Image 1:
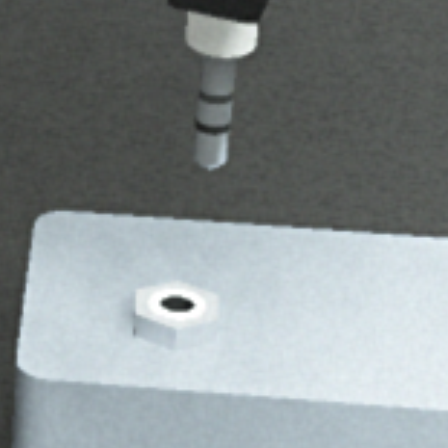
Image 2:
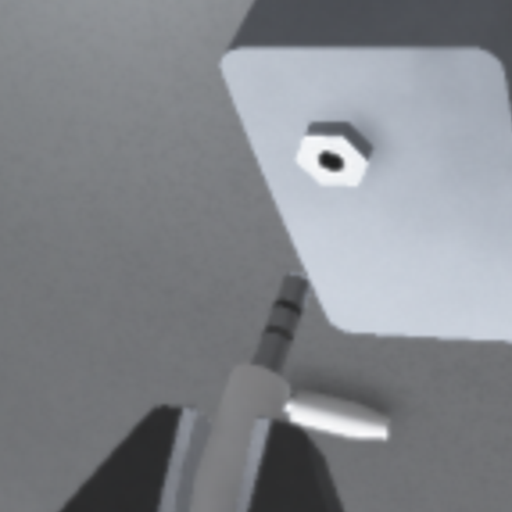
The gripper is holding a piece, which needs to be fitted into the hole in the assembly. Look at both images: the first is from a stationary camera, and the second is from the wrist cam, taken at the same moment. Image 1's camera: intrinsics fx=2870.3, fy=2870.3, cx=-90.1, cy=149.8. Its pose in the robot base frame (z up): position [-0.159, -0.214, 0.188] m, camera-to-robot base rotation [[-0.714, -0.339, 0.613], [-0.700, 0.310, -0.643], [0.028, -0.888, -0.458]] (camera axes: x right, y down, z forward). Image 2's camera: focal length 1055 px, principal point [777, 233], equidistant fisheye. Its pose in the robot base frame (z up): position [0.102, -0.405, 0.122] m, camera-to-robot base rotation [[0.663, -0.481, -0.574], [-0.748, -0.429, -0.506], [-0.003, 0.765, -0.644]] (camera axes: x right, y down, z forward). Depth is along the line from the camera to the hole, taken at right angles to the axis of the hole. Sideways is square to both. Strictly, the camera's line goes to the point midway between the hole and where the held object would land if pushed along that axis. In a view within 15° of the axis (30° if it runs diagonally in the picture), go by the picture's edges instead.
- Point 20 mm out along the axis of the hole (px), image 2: [285, 290]
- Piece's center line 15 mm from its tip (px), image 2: [258, 389]
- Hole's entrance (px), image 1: [177, 304]
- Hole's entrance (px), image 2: [331, 161]
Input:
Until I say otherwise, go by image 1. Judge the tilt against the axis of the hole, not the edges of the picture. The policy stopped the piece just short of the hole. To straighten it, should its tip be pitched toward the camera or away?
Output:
Its tip should be pitched toward the camera.
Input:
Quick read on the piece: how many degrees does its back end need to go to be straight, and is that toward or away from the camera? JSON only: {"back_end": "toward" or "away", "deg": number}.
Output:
{"back_end": "away", "deg": 2.7}
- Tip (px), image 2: [299, 279]
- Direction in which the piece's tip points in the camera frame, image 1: [-0.03, 0.86, 0.50]
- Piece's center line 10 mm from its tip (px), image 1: [217, 76]
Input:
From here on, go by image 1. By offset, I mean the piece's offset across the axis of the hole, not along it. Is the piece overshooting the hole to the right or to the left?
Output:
right
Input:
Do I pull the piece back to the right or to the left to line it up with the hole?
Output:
left
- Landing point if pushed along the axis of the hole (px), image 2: [336, 172]
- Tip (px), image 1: [208, 162]
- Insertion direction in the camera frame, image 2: [0.00, -0.76, 0.64]
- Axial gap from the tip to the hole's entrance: 16.8 mm
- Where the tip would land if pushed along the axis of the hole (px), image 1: [196, 305]
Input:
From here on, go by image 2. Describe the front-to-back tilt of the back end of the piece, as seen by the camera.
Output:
Leaning away from the camera
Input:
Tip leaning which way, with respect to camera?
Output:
Toward the camera.
